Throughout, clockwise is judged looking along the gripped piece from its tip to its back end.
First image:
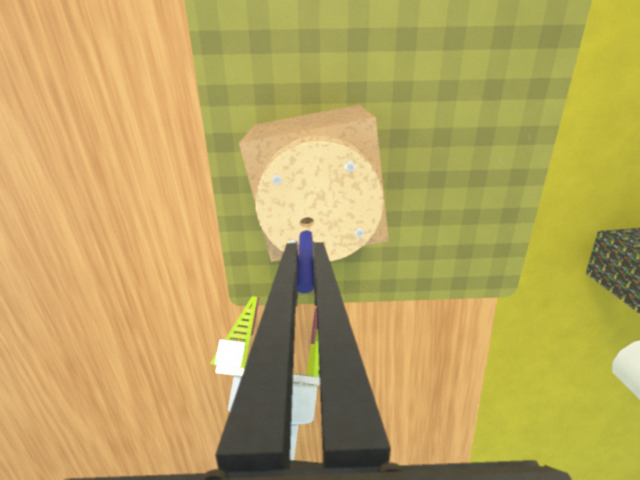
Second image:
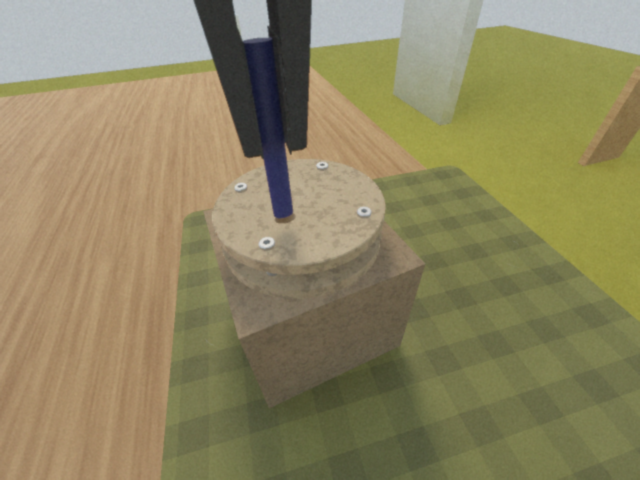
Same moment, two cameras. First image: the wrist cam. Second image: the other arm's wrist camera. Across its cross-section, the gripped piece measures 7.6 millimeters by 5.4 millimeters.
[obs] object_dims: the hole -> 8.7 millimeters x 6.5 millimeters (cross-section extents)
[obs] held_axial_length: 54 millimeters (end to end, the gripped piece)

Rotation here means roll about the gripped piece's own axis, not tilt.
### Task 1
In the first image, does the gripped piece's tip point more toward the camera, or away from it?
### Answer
Away
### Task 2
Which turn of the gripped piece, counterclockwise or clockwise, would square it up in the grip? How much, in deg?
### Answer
Counterclockwise, 10 degrees
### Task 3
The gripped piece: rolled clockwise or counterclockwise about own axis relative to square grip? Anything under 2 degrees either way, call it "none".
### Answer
Clockwise
